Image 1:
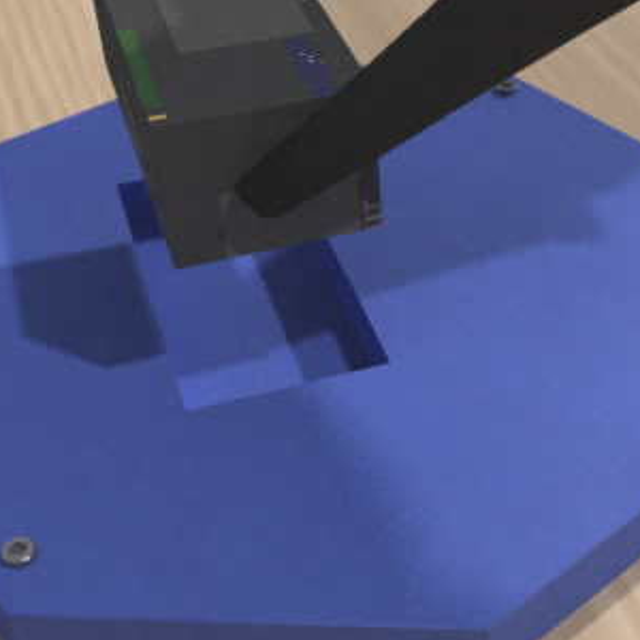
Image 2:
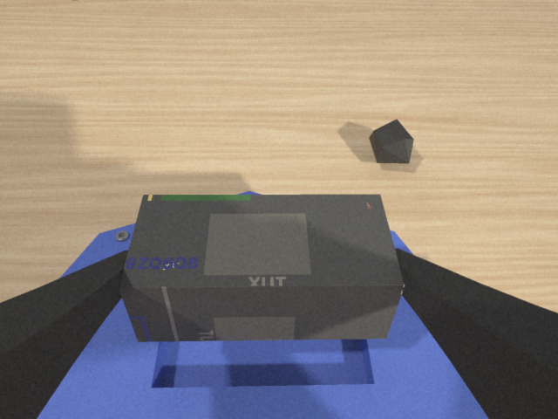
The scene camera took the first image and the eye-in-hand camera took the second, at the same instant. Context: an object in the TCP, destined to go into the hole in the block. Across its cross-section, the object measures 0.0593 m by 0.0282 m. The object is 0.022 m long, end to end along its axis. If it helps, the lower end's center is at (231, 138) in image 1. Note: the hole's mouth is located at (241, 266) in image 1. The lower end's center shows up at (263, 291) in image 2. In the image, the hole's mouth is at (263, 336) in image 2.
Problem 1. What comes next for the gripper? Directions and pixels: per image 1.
It's lined up and straight, so guide it straight in.
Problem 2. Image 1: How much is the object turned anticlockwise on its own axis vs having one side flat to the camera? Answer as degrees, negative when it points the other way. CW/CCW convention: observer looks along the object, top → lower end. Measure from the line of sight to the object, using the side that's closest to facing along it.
9
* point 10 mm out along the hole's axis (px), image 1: (235, 215)
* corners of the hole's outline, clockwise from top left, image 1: (116, 184), (285, 153), (390, 362), (185, 410)
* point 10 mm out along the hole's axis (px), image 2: (263, 318)
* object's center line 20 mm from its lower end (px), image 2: (262, 240)
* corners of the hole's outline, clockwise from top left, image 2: (166, 295), (358, 292), (374, 384), (151, 388)
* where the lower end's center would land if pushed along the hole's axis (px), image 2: (263, 338)
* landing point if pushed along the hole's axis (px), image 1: (246, 265)
